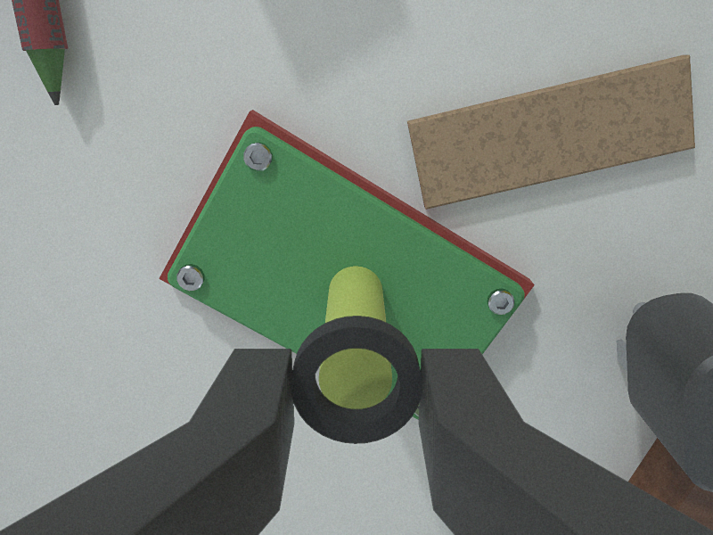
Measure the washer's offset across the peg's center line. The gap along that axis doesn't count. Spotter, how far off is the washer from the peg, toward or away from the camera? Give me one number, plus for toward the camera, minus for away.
+5 mm
